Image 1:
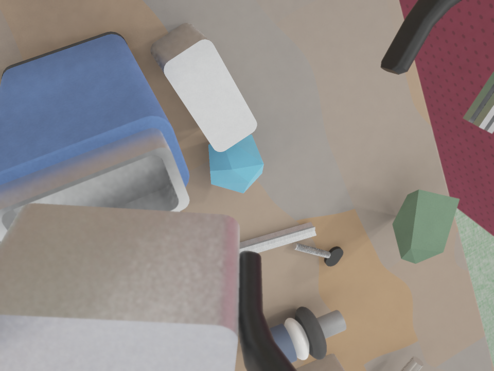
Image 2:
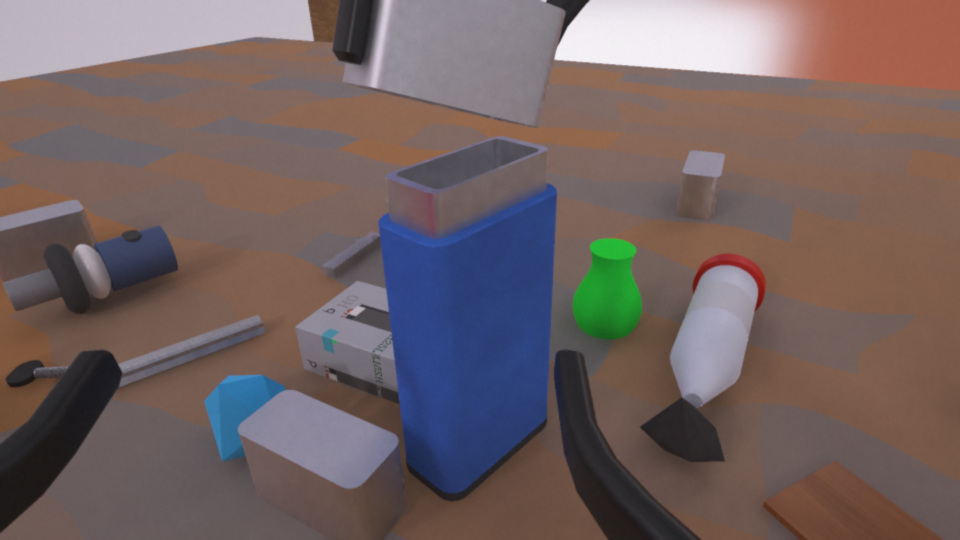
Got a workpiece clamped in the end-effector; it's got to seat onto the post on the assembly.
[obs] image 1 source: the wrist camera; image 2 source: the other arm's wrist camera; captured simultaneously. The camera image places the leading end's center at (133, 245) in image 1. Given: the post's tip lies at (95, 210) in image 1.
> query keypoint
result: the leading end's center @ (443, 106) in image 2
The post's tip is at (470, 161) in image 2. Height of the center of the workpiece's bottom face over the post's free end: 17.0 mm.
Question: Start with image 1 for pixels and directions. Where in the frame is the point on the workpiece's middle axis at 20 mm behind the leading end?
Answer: (115, 310)
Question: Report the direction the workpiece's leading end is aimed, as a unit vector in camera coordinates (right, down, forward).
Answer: [0.00, -0.61, 0.80]
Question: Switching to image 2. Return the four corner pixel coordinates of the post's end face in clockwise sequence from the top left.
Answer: (380, 175), (499, 135), (552, 148), (433, 195)
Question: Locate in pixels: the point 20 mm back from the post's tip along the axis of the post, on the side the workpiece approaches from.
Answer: (468, 92)
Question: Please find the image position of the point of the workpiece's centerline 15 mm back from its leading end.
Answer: (455, 50)
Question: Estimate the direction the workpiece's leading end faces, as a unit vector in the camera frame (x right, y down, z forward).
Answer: [-0.22, 0.95, 0.24]
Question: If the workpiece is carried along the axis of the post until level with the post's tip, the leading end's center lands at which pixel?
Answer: (446, 165)
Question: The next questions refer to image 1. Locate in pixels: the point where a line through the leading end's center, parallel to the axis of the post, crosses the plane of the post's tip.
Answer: (123, 209)
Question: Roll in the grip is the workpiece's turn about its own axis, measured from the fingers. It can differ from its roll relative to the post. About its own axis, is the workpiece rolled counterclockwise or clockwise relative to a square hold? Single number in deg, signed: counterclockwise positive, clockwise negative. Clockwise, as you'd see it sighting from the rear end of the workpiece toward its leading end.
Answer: -4
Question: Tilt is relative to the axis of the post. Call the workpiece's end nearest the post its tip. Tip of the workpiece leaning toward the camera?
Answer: Yes
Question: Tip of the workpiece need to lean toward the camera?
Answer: No
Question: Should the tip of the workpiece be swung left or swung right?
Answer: It should be swung left.
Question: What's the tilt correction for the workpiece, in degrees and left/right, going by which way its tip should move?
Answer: 20° left
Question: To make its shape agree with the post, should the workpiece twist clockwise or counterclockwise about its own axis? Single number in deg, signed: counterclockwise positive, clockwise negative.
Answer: 17
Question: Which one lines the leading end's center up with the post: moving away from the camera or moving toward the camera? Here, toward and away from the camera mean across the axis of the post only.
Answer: toward
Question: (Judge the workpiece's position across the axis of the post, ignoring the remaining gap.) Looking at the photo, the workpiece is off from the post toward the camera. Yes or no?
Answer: No
